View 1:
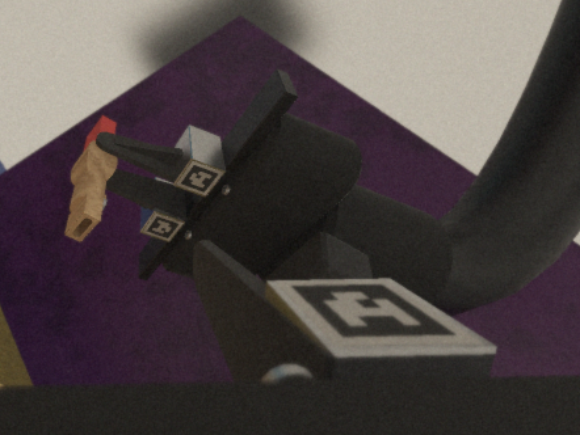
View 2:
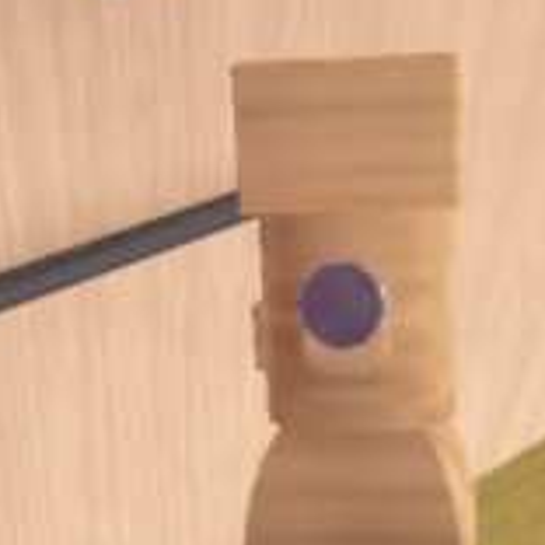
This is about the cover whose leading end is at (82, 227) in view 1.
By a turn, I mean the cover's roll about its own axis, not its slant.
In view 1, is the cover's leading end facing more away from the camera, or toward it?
toward

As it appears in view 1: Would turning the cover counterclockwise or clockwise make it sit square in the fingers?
counterclockwise

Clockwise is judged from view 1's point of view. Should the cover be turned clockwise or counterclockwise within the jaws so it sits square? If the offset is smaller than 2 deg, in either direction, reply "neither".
counterclockwise

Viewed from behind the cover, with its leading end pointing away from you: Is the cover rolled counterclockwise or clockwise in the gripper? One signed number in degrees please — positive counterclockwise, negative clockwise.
10

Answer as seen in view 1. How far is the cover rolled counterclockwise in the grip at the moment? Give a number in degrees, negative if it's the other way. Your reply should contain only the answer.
-10
